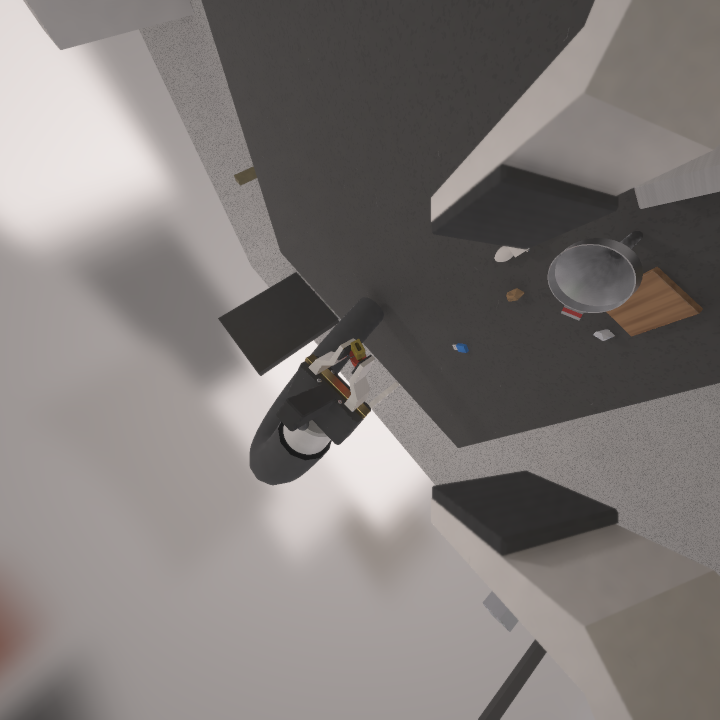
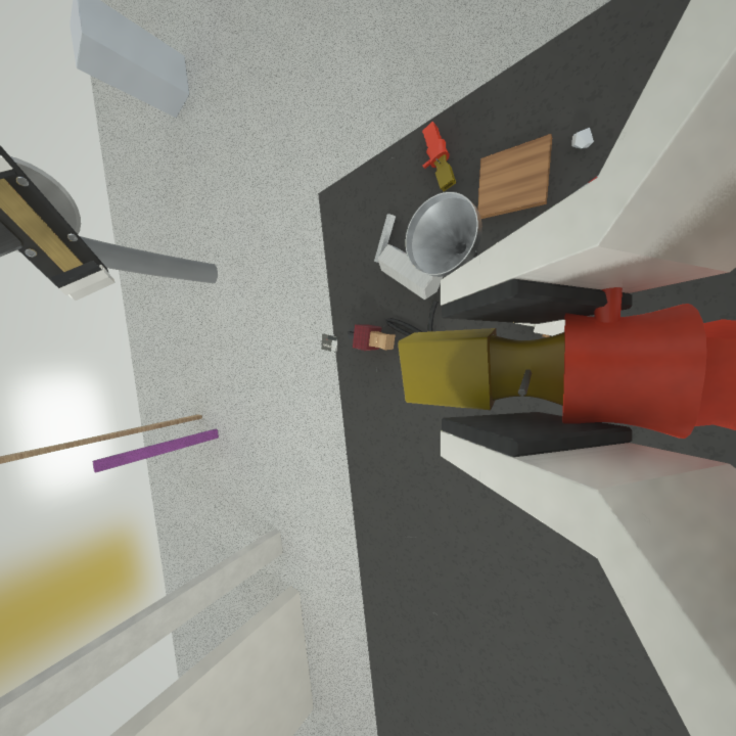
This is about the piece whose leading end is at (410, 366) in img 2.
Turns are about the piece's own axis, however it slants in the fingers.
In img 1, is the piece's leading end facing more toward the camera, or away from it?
toward
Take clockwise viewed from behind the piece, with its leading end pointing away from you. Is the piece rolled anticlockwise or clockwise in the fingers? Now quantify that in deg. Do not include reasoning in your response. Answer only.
anticlockwise, 17.6°
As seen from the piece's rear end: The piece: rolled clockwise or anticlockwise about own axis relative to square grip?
anticlockwise
